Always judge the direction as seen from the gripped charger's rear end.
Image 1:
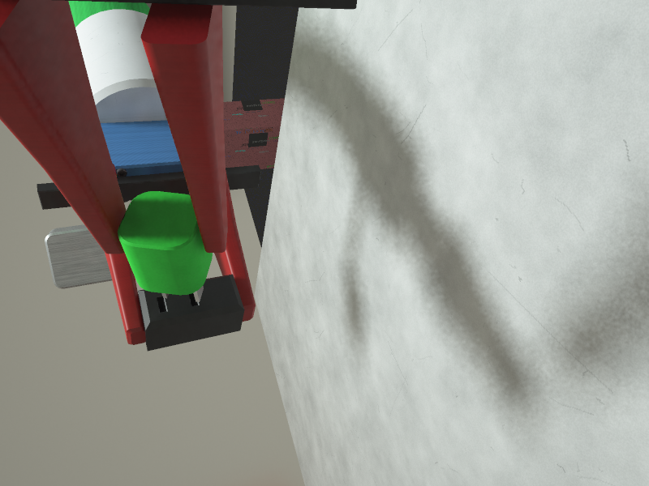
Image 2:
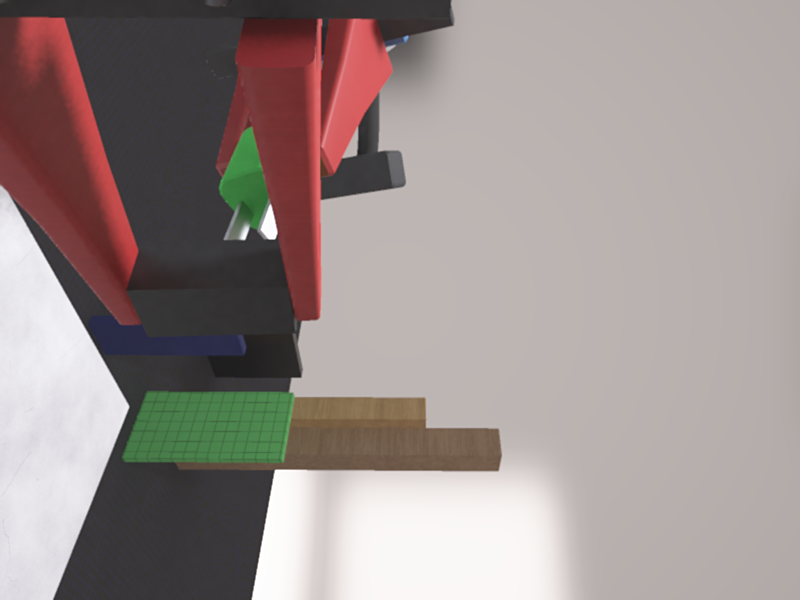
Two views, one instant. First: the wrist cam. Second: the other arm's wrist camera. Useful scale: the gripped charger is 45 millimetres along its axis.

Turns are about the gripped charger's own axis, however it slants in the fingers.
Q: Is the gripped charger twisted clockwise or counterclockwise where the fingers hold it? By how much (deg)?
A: Clockwise, 9°
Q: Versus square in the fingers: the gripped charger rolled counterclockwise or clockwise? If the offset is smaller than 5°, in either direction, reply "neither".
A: Clockwise
